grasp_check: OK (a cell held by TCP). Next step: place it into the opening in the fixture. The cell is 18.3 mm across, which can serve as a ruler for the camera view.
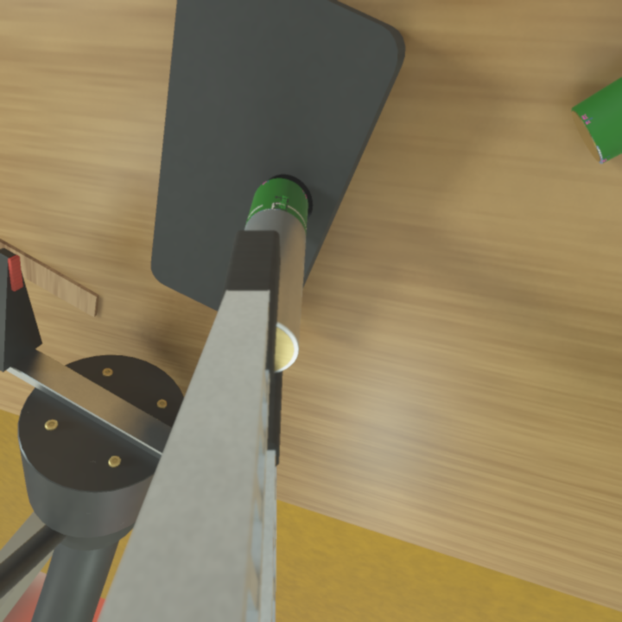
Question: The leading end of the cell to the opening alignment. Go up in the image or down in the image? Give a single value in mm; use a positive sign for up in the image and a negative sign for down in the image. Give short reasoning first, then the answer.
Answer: Tip at (280,204), opening at (286,202)
Gap along the axis ≈ 4.7 mm
Pushed straight in, it lands at (285,199)
Its miss has a component of 2.7 px up in the image
Scale that way ≈ 2.84 px/mm
Offset = 2.7 / 2.84 = 1.0 mm
Answer: -1.0
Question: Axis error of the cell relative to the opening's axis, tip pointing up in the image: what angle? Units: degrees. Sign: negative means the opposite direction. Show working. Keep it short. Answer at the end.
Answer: Tip at (280,204)
10 mm back along its center line: (278,219)
If it were straight, that would be at (270,215)
The difference has a component of 3.4 px down in the image
At about 3.03 px/mm, that's 3.4 / 3.03 = 1.1 mm
Its rear end leans asin(1.1 / 10) = 6° that way, so its tip points up in the image
Answer: 6
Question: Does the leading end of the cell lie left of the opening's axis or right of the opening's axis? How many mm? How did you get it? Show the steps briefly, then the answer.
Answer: Tip at (280,204), opening at (286,202)
Gap along the axis ≈ 4.7 mm
Pushed straight in, it lands at (285,199)
Its miss has a component of 1.0 px left
Scale that way ≈ 2.77 px/mm
Offset = 1.0 / 2.77 = 0.4 mm
Answer: left, 0.4 mm
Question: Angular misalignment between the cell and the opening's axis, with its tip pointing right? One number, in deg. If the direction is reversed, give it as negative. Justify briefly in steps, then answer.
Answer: Tip at (280,204)
10 mm back along its center line: (278,219)
If it were straight, that would be at (270,215)
The difference has a component of 7.4 px right
At about 3.0 px/mm, that's 7.4 / 3.0 = 2.5 mm
Its rear end leans asin(2.5 / 10) = 14° that way, so its tip points left
Answer: -14
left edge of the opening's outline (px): (260,199)
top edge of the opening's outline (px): (285,174)
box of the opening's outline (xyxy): [260, 174, 312, 228]
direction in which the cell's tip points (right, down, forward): [0.05, -0.68, 0.73]
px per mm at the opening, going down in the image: 2.8
